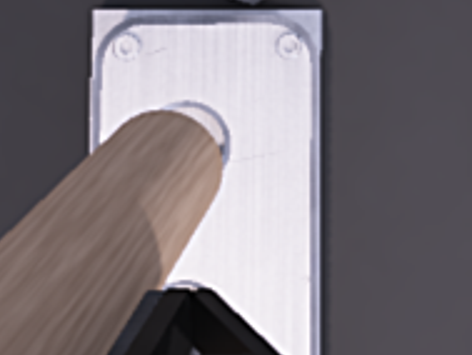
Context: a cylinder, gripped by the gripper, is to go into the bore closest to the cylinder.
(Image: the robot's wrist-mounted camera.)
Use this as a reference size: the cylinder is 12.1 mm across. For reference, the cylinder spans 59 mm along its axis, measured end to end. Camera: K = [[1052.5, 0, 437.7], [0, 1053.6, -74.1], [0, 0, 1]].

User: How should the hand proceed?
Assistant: Tilt the cylinder's rear end 12 deg right and 14 deg up in the image, pivoting on its tip. Shift the cylinder 3.8 mm down in the image. Then guide it straight in.
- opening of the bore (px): (184, 146)
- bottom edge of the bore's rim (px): (183, 186)
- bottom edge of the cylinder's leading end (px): (168, 203)
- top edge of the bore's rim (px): (186, 107)
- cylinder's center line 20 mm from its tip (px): (104, 242)
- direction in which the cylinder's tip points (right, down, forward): [0.00, -0.11, 0.99]
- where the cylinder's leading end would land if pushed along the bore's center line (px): (184, 124)
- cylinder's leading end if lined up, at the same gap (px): (168, 201)
